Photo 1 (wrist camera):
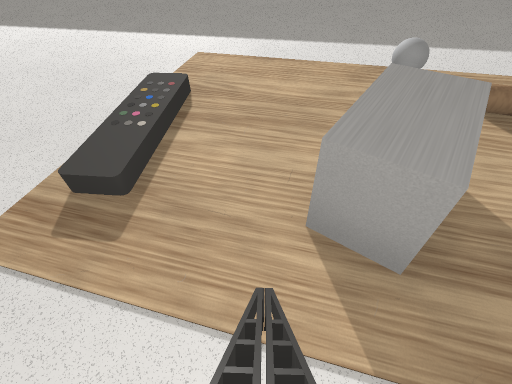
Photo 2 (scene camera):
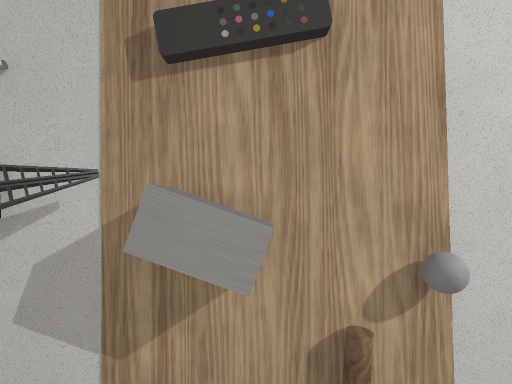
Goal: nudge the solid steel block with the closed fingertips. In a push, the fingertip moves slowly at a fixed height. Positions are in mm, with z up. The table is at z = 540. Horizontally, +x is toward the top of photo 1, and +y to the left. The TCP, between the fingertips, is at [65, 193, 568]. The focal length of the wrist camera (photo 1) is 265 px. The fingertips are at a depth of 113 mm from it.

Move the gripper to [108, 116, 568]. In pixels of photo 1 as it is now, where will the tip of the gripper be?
[407, 214]

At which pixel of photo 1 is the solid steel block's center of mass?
[395, 156]

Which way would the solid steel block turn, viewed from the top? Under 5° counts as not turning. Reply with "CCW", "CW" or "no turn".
CCW

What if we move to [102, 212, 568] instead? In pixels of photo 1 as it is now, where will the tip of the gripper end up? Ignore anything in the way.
[227, 224]

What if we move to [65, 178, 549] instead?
[297, 310]

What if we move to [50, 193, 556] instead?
[264, 342]
